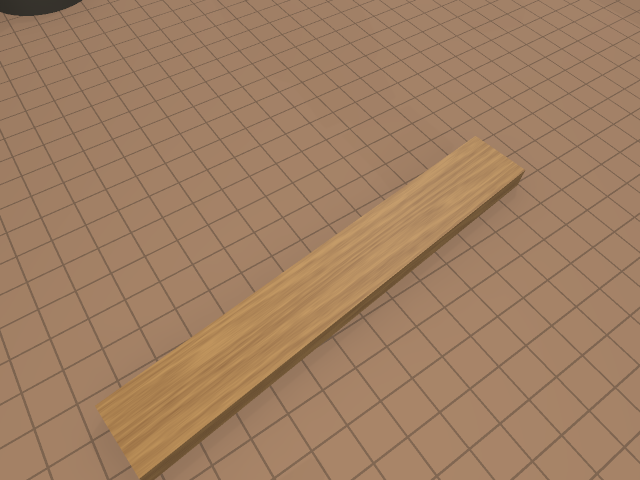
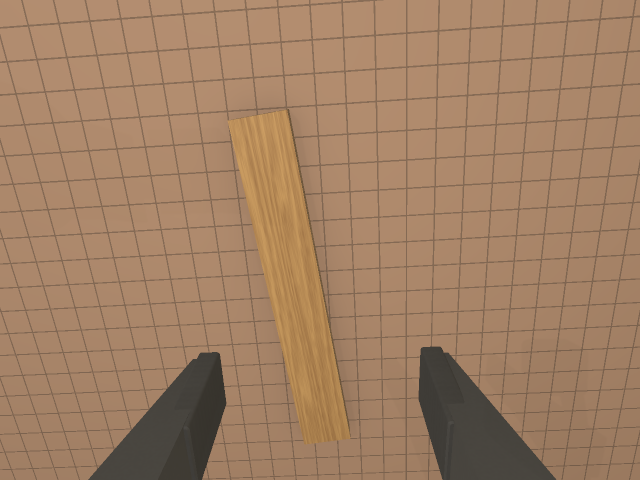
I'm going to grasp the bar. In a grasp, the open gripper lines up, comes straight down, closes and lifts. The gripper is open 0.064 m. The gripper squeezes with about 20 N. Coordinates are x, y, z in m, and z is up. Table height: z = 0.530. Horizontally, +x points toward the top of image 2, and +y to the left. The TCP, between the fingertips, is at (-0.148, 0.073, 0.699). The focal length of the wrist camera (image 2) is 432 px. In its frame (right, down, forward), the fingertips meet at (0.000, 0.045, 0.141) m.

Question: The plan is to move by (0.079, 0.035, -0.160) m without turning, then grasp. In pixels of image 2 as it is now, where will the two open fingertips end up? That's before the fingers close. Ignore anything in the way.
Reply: (216, 109) and (319, 105)

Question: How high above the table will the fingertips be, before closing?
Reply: 0.009 m

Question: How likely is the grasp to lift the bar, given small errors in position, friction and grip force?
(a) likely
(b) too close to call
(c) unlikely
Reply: a
